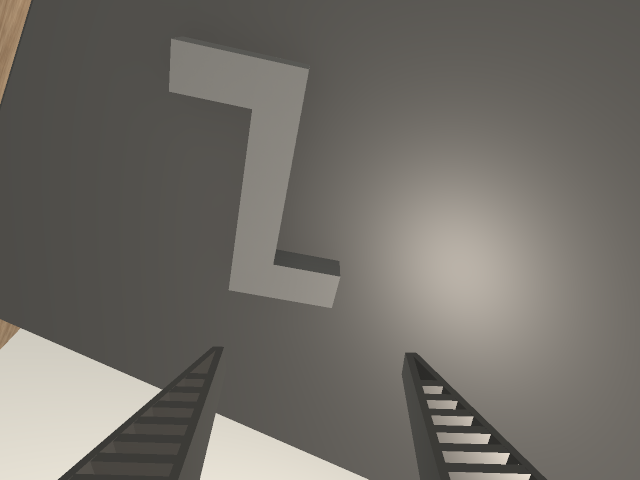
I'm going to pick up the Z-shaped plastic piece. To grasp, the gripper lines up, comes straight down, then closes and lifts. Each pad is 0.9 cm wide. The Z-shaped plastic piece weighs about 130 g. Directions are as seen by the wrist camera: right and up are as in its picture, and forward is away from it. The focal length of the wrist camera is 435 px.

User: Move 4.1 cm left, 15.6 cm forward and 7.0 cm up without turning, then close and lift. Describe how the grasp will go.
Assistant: It's held firmly, and lifts cleanly.
